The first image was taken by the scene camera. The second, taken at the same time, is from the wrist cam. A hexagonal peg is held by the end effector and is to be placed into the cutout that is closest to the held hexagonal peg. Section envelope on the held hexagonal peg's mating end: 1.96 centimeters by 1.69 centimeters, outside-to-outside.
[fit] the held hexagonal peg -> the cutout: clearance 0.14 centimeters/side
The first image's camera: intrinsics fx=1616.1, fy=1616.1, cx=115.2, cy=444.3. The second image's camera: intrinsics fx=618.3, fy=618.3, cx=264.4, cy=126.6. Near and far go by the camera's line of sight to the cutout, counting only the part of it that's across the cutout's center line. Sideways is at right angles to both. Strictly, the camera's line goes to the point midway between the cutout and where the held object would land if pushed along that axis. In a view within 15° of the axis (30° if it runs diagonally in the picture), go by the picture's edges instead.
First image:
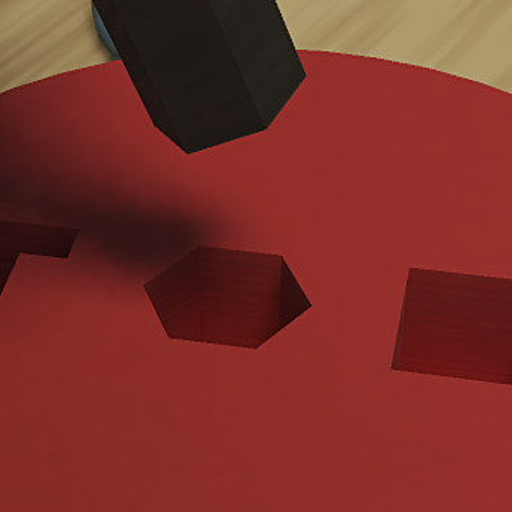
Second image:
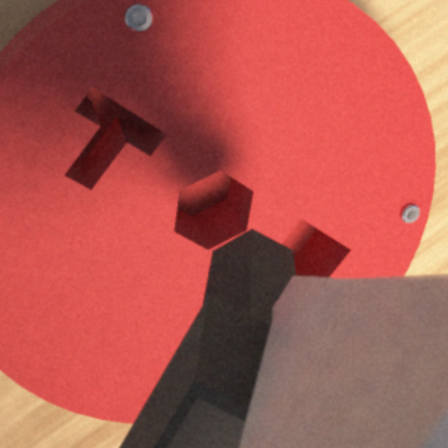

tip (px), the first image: (229, 101)
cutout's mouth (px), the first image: (226, 295)
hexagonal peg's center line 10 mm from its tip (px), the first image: (197, 32)
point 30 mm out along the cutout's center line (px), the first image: (228, 99)
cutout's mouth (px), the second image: (214, 211)
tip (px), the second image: (252, 271)
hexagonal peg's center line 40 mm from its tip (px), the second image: (250, 385)
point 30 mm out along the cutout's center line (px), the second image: (251, 276)
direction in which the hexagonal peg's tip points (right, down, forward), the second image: [-0.01, -0.20, 0.98]
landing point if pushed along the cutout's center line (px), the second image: (216, 208)
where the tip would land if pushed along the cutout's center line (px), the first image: (227, 291)
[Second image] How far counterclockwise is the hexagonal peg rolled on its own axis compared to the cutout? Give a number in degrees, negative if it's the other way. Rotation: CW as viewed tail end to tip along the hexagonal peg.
9
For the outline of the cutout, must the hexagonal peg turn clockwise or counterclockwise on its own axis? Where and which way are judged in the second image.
clockwise
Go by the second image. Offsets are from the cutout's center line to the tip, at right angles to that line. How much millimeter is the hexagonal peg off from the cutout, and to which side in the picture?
0.7 mm to the right
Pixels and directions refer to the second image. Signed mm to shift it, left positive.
0.7 mm
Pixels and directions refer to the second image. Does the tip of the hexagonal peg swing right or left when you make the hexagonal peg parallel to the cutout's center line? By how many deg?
left, 13°
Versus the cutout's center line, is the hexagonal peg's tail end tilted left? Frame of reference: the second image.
yes
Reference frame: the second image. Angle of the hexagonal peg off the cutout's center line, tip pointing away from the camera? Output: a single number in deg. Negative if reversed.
18
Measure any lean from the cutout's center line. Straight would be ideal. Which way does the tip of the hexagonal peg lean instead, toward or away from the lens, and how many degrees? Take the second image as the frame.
Away from the lens, 18°
